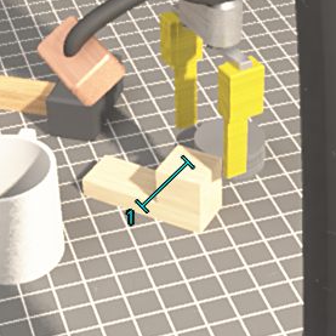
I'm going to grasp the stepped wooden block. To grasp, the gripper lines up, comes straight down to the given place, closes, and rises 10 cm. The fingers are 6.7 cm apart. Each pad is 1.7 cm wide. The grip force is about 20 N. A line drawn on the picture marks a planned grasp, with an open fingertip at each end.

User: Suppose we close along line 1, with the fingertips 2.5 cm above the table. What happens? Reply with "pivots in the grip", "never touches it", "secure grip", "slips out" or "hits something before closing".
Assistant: secure grip
